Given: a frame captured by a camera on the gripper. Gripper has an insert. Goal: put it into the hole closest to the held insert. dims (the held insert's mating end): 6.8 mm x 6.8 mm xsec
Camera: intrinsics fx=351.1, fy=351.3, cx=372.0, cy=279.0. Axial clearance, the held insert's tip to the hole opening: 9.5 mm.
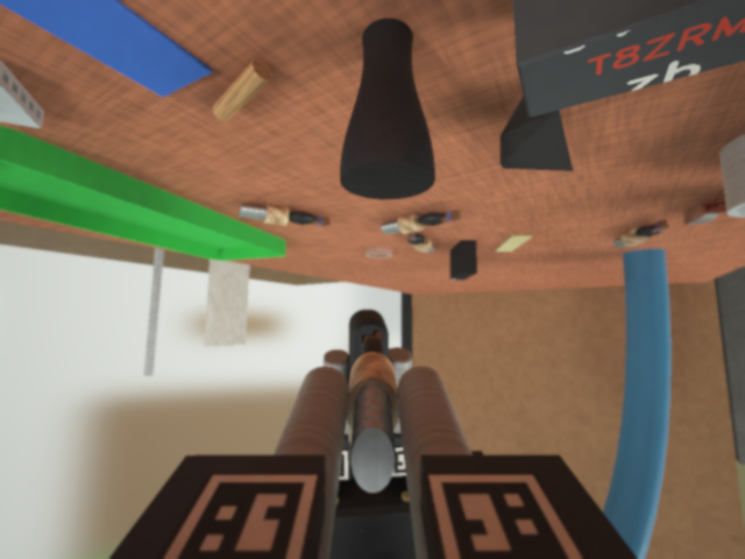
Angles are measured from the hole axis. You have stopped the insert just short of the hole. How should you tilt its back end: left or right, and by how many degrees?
Right, 4.7°
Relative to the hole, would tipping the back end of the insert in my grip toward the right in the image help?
Yes
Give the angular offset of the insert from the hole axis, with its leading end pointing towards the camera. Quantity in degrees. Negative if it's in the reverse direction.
-1.0
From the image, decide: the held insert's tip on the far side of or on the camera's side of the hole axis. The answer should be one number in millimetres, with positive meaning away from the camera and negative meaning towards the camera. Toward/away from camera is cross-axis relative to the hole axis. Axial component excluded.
-4
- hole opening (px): [370, 339]
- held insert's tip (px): [372, 338]
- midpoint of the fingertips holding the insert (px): [372, 394]
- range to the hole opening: 15.3 cm
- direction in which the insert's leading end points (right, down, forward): [0.00, -0.20, 0.98]
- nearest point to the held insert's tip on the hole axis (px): [372, 348]
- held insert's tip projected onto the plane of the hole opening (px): [370, 330]
